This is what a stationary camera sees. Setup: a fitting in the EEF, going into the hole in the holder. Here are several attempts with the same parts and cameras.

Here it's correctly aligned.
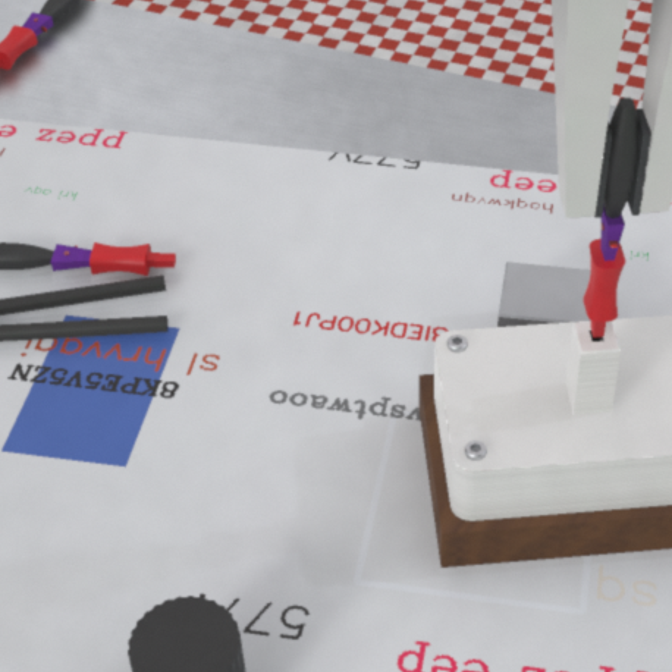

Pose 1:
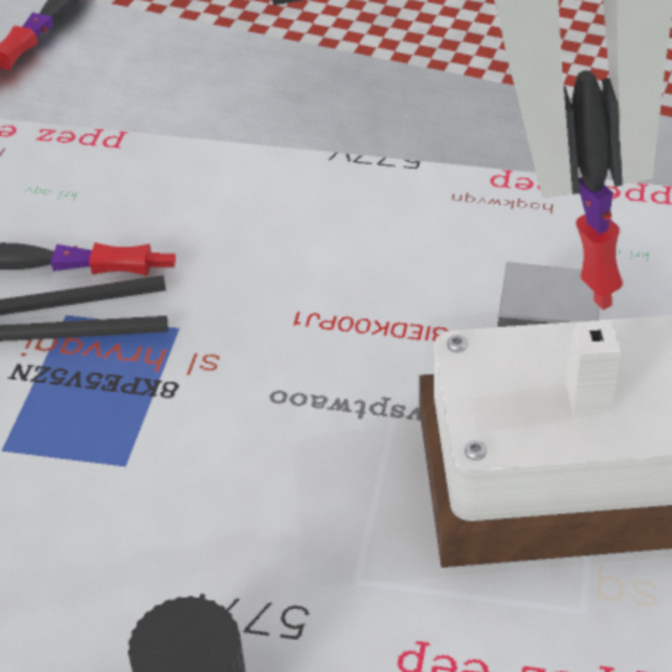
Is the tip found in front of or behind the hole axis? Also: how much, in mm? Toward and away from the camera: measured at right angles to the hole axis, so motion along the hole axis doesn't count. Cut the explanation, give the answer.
In front, 1.0 mm

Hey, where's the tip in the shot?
(603,303)

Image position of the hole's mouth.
(596,335)

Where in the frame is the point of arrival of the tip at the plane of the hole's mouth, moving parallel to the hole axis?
(598,339)

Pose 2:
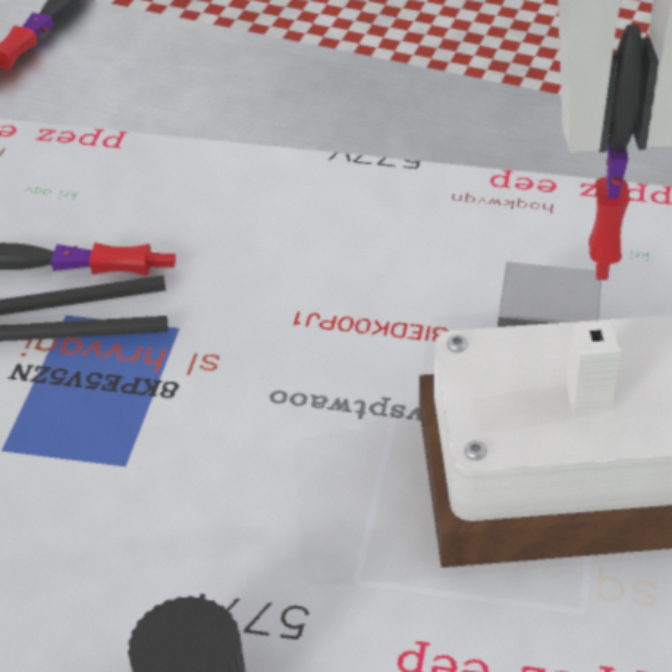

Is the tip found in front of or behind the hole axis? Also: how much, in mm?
Behind, 2.4 mm

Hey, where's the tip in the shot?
(601,275)

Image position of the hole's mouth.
(596,335)

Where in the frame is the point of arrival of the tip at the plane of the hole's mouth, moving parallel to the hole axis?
(594,328)
